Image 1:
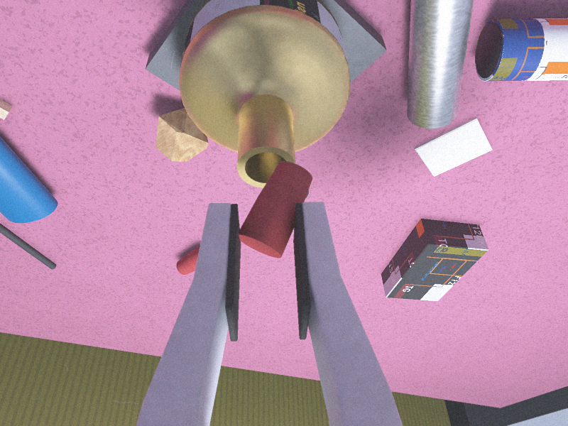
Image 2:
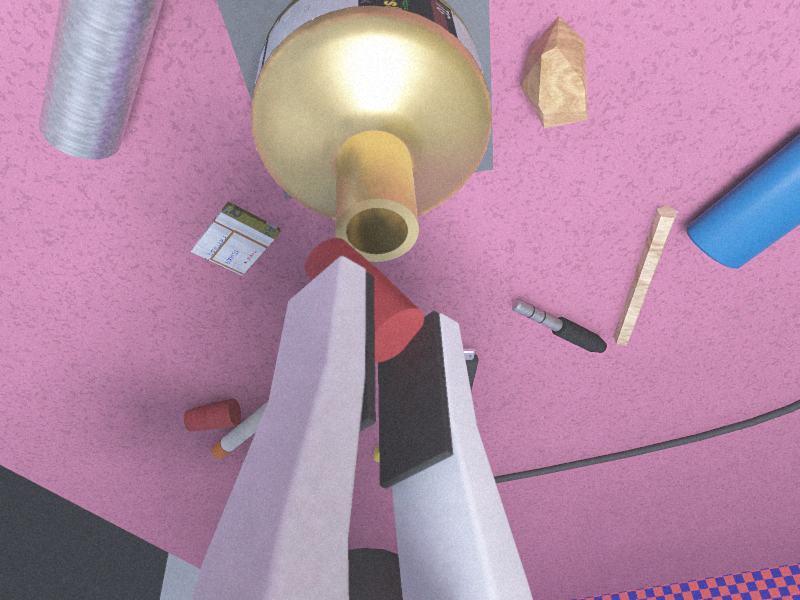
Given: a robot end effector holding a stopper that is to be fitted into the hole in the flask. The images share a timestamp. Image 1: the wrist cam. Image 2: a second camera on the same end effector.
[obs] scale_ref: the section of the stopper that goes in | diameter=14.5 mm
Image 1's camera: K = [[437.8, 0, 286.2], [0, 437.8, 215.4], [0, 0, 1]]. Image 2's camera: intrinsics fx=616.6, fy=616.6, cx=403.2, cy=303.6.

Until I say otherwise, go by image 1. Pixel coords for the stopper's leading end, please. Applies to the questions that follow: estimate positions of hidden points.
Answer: (295, 171)

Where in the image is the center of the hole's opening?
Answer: (266, 168)

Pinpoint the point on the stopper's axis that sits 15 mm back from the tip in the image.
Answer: (275, 211)

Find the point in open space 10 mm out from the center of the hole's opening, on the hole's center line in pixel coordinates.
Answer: (266, 189)

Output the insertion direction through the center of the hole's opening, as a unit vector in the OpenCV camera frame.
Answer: [-0.04, -0.78, 0.62]

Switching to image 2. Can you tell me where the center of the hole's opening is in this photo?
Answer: (377, 231)

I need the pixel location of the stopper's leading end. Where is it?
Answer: (326, 258)

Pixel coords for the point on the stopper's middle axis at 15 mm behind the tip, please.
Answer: (362, 299)

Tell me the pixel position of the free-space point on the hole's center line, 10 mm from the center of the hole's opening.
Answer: (378, 260)

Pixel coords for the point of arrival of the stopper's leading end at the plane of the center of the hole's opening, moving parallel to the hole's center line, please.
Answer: (327, 232)

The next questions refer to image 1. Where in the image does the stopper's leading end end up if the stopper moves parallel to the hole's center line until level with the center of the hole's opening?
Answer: (294, 151)

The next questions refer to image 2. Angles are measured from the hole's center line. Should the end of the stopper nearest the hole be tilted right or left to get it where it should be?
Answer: right

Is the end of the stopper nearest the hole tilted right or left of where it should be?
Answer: left

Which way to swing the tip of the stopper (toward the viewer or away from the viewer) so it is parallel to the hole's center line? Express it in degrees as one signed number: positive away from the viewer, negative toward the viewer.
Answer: 1

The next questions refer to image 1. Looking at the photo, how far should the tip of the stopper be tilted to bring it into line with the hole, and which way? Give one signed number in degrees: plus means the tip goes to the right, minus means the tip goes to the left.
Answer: -27°

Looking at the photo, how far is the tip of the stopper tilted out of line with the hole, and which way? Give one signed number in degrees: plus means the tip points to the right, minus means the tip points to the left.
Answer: 27°
